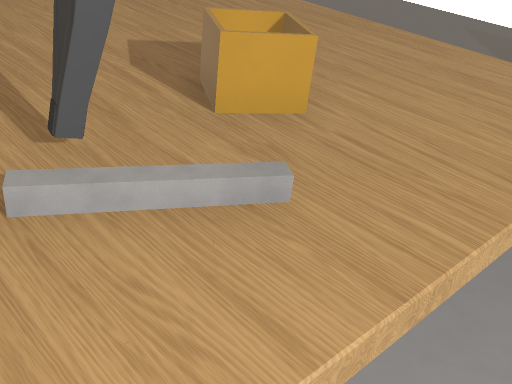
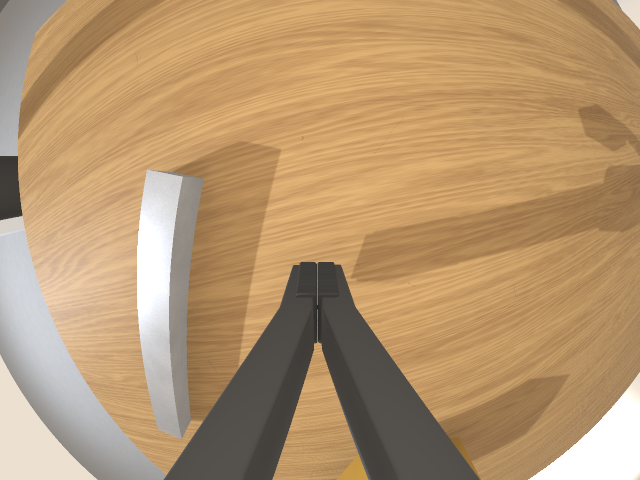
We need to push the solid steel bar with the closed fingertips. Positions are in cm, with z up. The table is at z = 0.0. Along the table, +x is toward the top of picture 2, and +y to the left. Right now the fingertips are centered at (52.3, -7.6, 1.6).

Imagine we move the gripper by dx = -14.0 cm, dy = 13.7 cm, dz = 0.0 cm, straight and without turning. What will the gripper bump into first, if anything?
The solid steel bar

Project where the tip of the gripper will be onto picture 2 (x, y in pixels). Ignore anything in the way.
(153, 430)
